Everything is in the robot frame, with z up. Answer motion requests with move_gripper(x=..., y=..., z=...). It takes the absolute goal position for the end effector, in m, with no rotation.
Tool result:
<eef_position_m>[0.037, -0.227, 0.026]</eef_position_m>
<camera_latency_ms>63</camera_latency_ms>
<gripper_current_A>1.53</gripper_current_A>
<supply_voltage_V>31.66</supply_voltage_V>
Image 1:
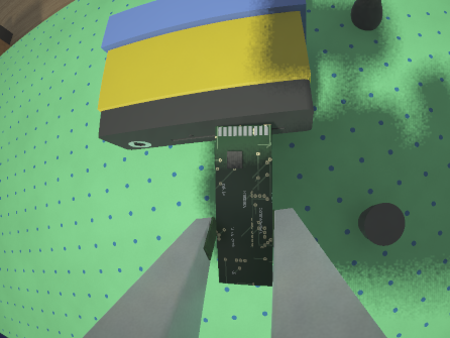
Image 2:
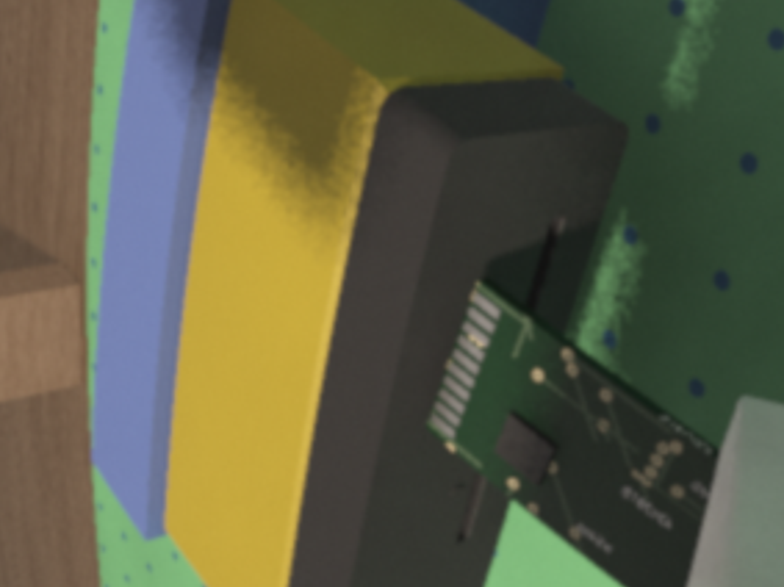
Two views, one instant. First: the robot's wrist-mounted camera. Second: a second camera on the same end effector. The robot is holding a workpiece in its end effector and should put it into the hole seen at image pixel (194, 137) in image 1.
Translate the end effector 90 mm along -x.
move_gripper(x=-0.053, y=-0.227, z=0.026)
